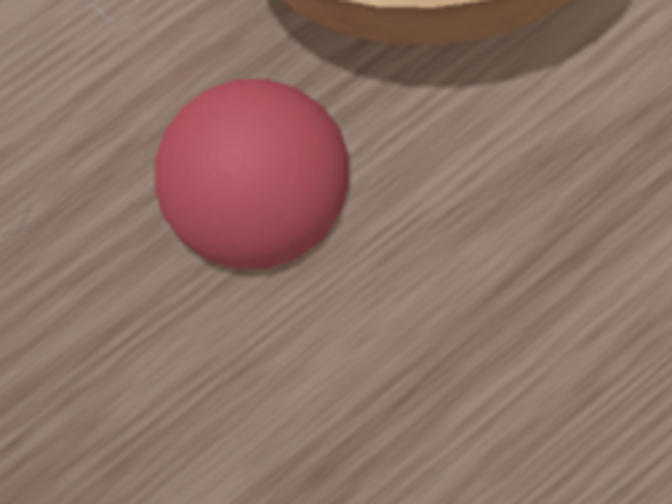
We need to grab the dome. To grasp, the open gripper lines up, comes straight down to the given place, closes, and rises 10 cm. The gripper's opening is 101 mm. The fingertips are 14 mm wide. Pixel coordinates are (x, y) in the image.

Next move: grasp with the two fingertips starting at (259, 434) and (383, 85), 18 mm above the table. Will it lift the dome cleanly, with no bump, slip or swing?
No
